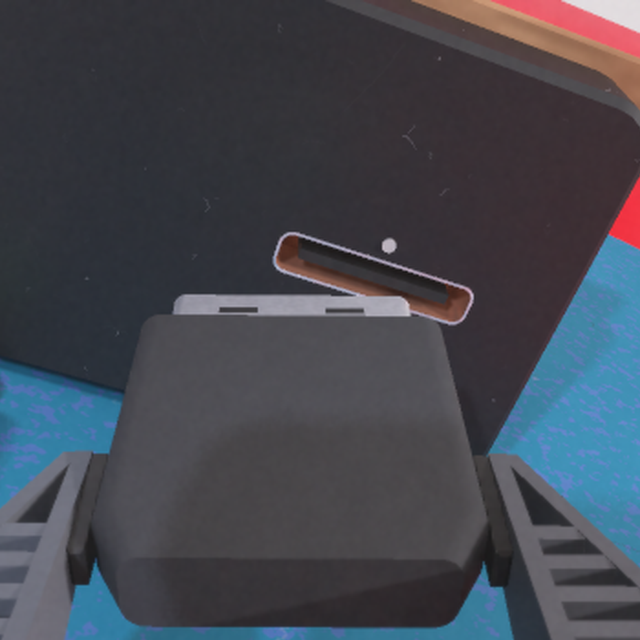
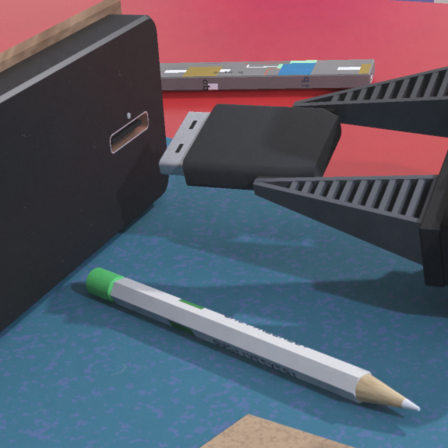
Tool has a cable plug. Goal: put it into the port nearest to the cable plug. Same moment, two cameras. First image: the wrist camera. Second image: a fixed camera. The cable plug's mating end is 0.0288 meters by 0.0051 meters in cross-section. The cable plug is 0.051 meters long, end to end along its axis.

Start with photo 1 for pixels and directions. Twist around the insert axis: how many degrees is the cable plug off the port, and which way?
18.1°, counterclockwise
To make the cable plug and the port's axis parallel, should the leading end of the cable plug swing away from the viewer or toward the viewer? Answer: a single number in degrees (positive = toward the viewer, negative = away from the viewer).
0.0
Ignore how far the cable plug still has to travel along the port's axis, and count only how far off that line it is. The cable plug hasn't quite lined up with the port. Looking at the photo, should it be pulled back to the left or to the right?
It should be pulled back to the right.
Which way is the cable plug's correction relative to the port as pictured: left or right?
Right
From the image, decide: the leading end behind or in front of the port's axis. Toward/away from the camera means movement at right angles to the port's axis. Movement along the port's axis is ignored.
In front
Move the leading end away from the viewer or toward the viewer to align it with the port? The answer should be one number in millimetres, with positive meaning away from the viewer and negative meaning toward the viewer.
7.1
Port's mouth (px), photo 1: [374, 279]
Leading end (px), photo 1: [291, 313]
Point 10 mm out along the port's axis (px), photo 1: [379, 311]
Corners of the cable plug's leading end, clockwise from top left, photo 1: [174, 293], [409, 295], [406, 332], [176, 331]
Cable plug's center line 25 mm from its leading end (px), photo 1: [291, 423]
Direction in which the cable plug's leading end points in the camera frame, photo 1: [0.00, -0.59, 0.80]
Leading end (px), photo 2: [175, 142]
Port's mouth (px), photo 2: [129, 131]
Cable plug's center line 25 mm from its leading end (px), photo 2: [248, 146]
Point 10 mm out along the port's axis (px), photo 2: [156, 133]
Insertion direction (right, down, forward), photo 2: [-0.92, -0.10, 0.37]
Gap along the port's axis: 22.5 mm
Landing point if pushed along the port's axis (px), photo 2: [112, 138]
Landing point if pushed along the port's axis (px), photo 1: [292, 240]
